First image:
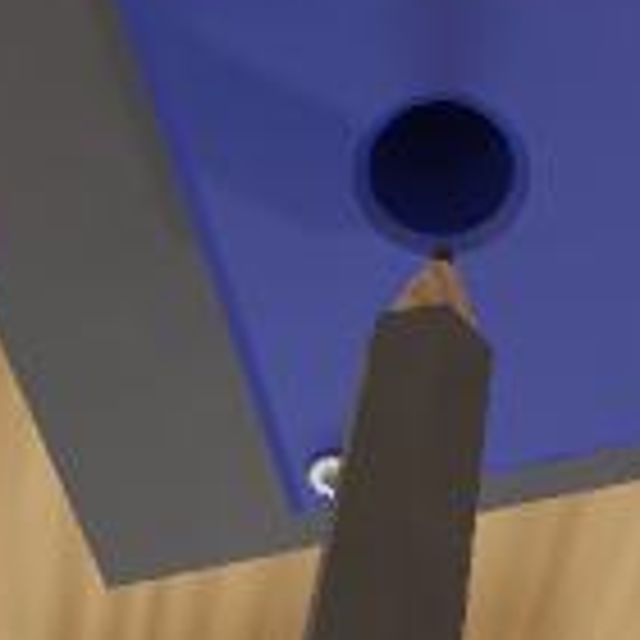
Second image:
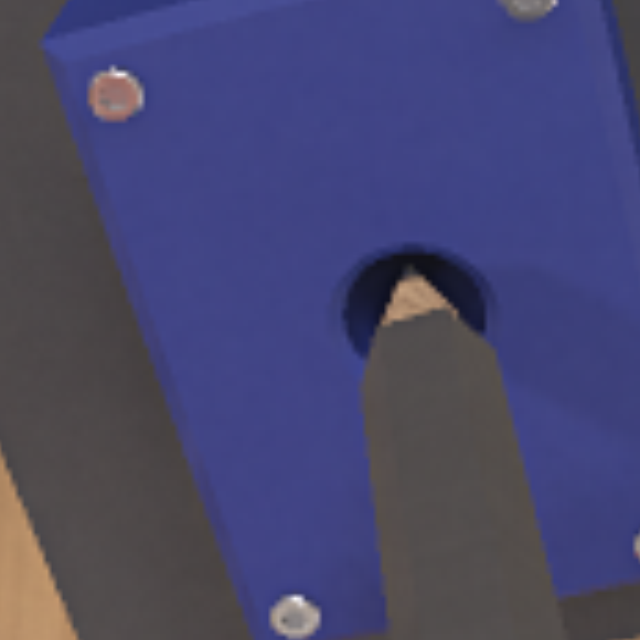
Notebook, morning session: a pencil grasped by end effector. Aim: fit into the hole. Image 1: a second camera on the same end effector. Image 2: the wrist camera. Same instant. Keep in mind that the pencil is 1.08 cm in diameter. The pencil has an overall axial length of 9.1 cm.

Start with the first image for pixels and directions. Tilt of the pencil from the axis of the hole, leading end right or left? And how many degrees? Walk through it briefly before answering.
Leading end at (443, 251)
30 mm back along its center line: (412, 446)
If it were straight, that would be at (462, 449)
The difference has a component of 49.1 px left
At about 13.7 px/mm, that's 49.1 / 13.7 = 3.6 mm
Its rear end leans asin(3.6 / 30) = 7° that way, so its leading end points right
So: right, 7 deg
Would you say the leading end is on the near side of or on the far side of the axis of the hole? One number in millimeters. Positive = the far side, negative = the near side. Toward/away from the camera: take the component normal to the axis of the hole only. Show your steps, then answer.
The first image: leading end at (443, 251), hole at (441, 176)
The second image: leading end at (410, 273), hole at (413, 322)
Let g be the gap along the axis, d the offset away from the first image's camera, and s the offset to the right in the first image
s ≈ -0.5 mm
In the first image it looks 6.2 mm out along the axis: 0.44 g + 0.9 d = 6.2
In the second image it looks -4.1 mm out along the axis: 0.43 g - 0.88 d + 0.19 s = -4.1
Solving: g = 2.4 mm, d = 5.7 mm
So: 5.7
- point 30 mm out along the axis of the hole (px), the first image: (460, 364)
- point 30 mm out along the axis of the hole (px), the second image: (396, 496)
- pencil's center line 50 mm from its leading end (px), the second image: (468, 596)
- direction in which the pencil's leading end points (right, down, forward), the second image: [-0.12, -0.58, 0.81]
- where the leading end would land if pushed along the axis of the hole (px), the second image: (411, 261)
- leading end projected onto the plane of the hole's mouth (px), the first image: (442, 238)
